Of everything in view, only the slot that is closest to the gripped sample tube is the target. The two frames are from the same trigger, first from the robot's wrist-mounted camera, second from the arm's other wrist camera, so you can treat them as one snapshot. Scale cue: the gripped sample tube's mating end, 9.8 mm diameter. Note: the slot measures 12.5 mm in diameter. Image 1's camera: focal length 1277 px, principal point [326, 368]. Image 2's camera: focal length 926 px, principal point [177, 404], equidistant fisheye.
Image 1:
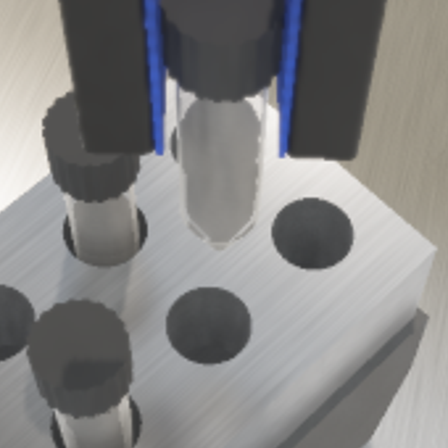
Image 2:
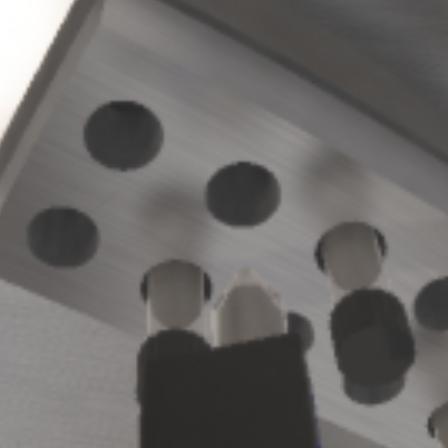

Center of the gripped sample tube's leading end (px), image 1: [219, 242]
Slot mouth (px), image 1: [208, 325]
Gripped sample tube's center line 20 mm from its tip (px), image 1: [221, 157]
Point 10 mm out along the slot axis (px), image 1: [208, 294]
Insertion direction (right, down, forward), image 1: [-0.08, 0.40, 0.91]
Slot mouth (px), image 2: [242, 195]
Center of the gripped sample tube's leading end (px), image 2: [245, 275]
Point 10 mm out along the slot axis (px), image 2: [246, 229]
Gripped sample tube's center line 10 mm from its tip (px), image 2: [249, 319]
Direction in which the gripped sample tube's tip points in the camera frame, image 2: [0.00, -0.69, 0.72]
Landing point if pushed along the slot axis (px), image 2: [237, 189]
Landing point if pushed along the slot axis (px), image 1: [218, 321]
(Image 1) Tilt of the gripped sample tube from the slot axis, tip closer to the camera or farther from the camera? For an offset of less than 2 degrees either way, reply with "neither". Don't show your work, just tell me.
neither
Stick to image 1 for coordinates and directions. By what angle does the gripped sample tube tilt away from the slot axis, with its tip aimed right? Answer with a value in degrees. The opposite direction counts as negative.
0.0
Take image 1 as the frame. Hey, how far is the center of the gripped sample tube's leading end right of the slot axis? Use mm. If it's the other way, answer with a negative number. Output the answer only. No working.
+1
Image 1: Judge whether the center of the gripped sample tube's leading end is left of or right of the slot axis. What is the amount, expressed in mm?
1 mm right
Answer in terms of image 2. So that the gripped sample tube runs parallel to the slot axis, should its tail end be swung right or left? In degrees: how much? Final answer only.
0.0 degrees
